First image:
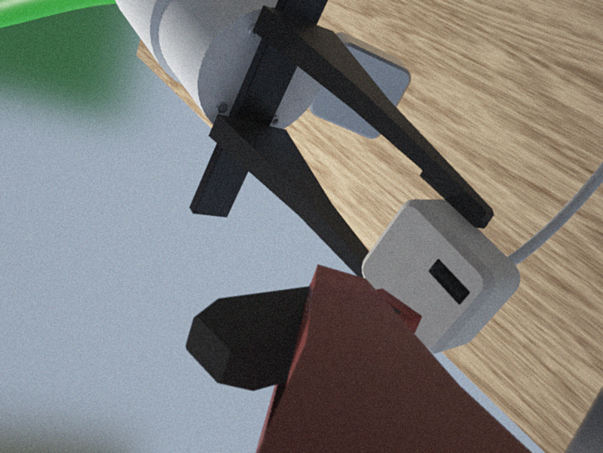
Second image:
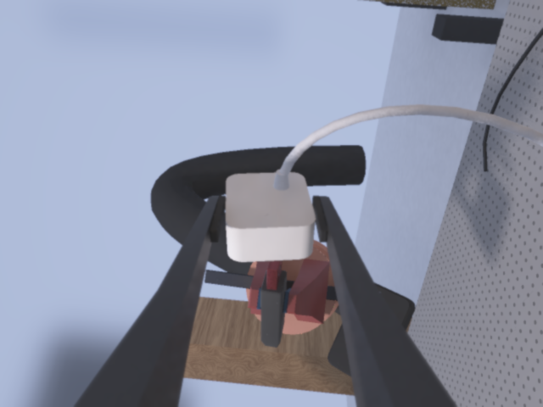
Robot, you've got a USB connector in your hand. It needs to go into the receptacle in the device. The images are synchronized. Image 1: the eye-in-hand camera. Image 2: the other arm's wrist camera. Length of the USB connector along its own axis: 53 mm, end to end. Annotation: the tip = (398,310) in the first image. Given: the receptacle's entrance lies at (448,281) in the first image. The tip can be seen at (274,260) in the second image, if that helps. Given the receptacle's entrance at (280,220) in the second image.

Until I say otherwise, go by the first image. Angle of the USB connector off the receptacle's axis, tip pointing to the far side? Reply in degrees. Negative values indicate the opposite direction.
0
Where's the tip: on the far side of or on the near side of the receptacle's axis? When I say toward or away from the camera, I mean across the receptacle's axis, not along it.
Near side
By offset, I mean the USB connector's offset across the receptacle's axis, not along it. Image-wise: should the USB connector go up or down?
Up
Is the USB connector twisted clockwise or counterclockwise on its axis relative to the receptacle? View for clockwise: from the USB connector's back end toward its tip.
Counterclockwise
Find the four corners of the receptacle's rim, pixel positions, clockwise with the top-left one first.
(438,257), (470,292), (459,305), (427,271)
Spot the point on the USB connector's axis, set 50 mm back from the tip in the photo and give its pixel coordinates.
(220,346)
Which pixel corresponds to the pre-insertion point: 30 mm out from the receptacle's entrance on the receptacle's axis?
(375,293)
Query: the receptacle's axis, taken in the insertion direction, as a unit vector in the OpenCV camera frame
[0.70, -0.02, 0.71]
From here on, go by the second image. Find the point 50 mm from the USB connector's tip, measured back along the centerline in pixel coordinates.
(272,334)
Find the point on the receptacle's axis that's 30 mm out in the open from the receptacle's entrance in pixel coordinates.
(278,276)
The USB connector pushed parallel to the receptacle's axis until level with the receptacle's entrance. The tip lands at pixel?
(275,214)
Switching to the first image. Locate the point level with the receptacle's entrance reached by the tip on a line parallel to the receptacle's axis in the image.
(457,298)
